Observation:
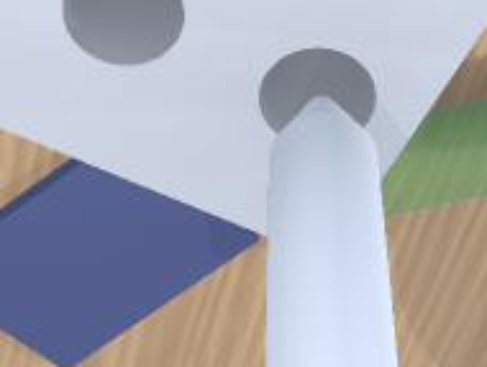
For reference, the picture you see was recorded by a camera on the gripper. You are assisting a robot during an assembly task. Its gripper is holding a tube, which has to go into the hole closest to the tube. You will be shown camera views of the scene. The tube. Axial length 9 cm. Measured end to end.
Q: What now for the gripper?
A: It's lined up and straight, so slide it straight in.
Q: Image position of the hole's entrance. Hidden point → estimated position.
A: (317, 98)
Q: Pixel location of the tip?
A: (321, 106)
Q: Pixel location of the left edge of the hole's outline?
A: (258, 100)
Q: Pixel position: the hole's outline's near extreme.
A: (315, 47)
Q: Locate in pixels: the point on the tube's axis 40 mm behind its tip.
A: (329, 315)
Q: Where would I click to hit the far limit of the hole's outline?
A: (319, 146)
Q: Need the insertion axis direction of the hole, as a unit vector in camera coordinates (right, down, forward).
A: [0.00, -0.53, 0.85]
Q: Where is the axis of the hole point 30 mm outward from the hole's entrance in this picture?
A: (322, 244)
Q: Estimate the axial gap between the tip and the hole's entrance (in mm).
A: 1 mm
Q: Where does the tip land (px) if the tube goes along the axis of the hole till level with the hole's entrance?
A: (321, 101)
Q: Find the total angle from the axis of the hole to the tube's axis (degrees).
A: 0.1°
